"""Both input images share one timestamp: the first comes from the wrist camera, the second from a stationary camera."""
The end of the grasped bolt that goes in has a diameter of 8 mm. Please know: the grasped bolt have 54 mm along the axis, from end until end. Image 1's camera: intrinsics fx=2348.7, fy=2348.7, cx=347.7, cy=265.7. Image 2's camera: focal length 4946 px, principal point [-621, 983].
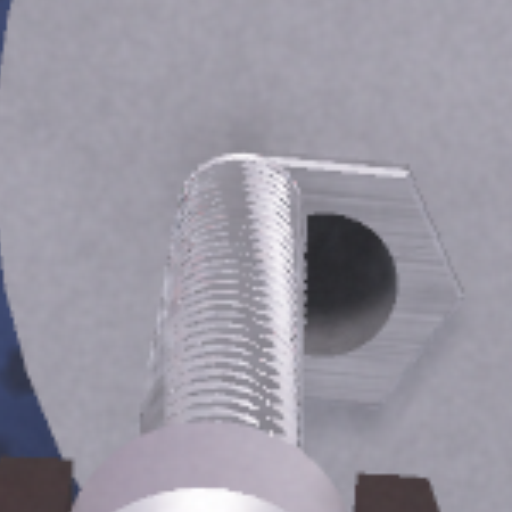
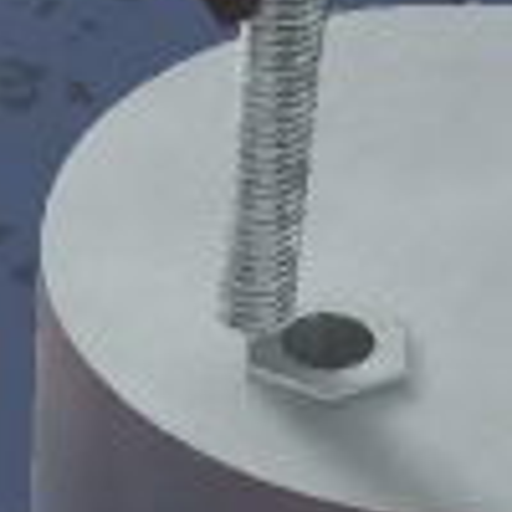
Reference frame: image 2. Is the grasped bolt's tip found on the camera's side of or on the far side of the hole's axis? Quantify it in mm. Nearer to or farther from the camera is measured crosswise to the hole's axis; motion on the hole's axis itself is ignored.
1.0 mm to the far side
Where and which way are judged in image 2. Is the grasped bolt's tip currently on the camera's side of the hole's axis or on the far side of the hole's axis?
far side
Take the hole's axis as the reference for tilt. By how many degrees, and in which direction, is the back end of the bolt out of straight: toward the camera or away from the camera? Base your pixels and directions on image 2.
6°, toward the camera
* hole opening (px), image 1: [323, 285]
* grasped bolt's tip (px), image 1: [240, 210]
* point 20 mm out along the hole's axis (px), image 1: [343, 378]
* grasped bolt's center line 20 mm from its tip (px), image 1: [230, 327]
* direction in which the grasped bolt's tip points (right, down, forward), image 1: [-0.01, -0.33, 0.94]
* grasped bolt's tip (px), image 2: [253, 311]
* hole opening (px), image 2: [328, 341]
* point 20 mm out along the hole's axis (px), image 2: [343, 174]
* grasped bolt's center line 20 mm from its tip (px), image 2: [269, 157]
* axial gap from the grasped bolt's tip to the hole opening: 2.4 mm
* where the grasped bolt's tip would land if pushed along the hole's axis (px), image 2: [252, 330]
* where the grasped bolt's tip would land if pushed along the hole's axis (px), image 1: [240, 202]
